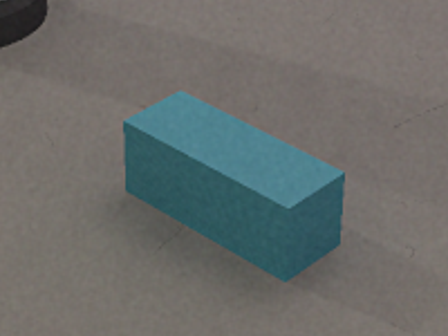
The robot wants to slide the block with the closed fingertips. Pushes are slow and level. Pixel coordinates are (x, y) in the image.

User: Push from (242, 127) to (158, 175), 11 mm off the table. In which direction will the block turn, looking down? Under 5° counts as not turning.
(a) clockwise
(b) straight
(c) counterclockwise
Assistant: c
